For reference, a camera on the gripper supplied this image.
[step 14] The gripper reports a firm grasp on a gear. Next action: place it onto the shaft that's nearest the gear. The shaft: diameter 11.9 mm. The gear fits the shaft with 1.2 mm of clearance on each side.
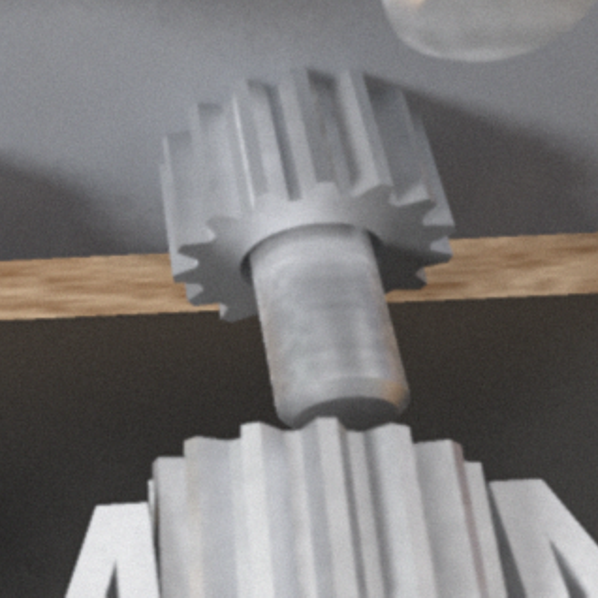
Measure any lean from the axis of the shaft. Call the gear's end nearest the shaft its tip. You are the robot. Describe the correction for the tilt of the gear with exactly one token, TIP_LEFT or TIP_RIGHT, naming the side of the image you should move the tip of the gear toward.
TIP_LEFT
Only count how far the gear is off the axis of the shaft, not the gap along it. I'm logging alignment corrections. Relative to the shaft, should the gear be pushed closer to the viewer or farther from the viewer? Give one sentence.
It should be pushed farther from the viewer.
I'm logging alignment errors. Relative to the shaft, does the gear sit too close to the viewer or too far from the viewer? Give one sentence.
It sits too close to the viewer.
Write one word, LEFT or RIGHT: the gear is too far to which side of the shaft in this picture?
LEFT
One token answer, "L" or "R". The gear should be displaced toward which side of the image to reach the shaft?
R
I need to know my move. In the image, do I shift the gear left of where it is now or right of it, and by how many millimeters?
Right of it, 4.0 mm
